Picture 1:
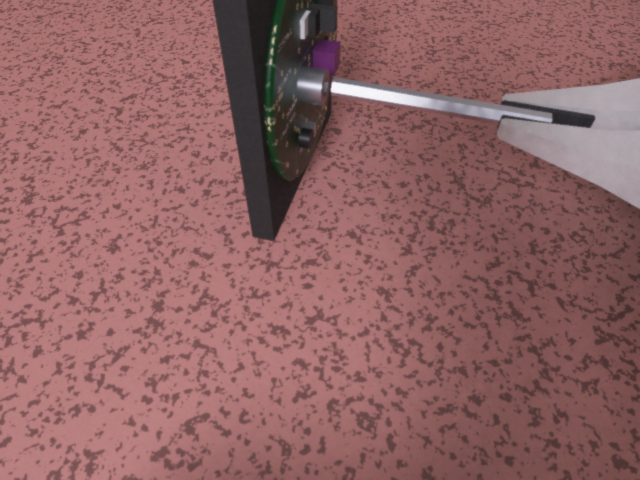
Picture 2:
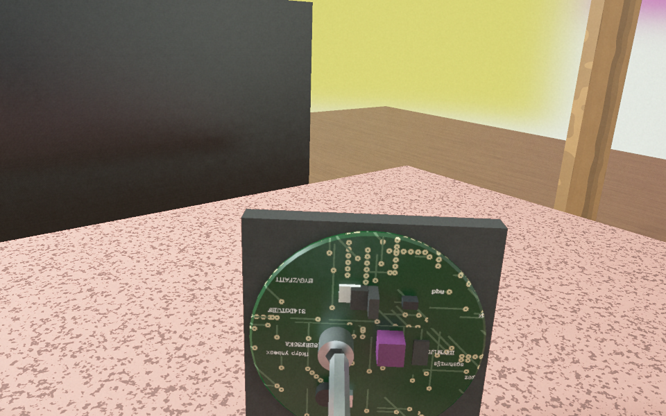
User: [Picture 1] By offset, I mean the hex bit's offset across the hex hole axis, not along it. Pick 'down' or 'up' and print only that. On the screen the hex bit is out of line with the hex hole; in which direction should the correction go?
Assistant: down
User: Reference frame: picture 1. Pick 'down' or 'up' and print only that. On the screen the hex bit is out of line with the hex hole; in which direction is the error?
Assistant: up
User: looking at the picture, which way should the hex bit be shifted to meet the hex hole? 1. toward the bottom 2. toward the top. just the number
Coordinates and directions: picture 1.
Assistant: 1
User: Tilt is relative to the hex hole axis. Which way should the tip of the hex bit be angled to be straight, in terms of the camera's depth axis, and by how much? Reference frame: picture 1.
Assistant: Away from the camera, 2°
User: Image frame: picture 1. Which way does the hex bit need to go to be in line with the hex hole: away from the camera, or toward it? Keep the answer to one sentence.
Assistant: It needs to go toward the camera.
